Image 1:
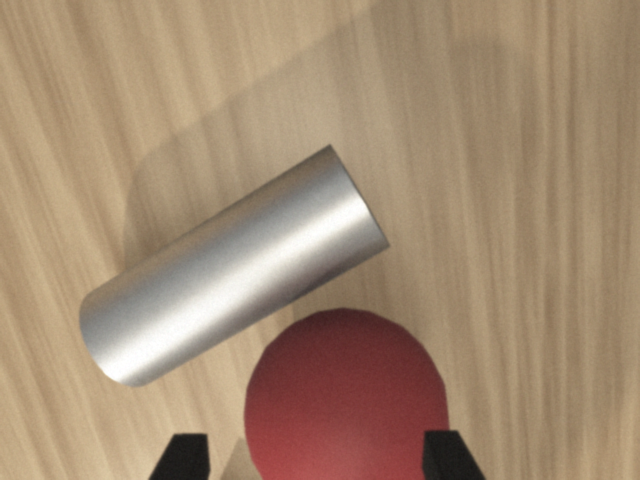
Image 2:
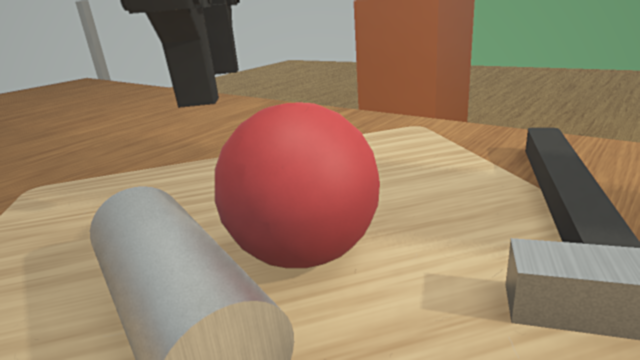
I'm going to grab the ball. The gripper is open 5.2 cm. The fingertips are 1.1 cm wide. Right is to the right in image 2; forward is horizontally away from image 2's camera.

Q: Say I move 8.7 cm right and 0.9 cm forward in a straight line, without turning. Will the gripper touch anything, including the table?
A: No.
